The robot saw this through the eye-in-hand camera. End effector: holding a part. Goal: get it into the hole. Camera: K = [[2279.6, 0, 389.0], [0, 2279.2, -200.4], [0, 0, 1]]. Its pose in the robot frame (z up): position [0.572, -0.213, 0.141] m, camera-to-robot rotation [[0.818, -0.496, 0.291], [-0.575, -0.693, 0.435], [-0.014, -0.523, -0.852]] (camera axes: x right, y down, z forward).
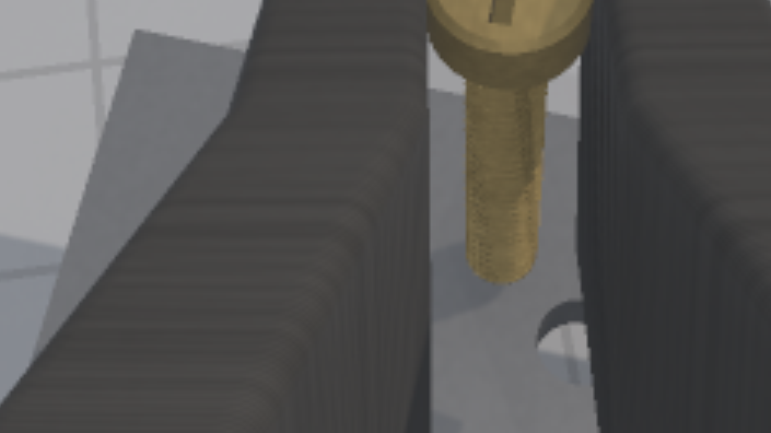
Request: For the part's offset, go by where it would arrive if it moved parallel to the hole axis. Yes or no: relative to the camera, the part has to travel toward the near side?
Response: Yes
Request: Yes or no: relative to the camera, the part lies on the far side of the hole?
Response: Yes
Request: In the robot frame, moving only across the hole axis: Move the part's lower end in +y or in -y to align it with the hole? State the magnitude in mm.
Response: 6.2 mm -y
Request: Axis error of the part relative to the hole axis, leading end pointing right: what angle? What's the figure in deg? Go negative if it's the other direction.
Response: 1
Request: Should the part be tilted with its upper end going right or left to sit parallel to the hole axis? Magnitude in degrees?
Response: 1° right
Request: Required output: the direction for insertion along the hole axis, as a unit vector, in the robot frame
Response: [0.00, 0.00, -1.00]
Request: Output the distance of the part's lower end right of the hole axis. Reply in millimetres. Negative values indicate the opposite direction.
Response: -4.9
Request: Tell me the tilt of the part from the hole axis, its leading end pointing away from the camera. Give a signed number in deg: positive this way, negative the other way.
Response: -2
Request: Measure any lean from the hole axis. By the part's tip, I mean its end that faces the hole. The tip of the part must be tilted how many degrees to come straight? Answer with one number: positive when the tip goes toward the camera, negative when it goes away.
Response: -2°
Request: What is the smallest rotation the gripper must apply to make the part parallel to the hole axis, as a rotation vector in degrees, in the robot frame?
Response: [3, -1, 0]
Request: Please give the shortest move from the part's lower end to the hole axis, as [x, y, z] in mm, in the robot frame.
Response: [0.9, -6.2, 0.0]
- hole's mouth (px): [580, 342]
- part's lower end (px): [501, 252]
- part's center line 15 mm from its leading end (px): [504, 132]
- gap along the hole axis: 1.6 mm
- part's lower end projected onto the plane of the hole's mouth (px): [500, 262]
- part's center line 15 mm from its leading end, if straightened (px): [509, 145]
